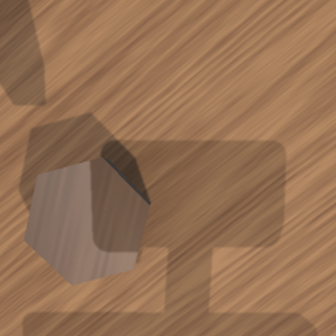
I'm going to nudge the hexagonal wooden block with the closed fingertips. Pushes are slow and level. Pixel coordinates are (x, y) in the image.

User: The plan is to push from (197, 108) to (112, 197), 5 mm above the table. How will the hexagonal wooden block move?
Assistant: It slides along with almost no turn.
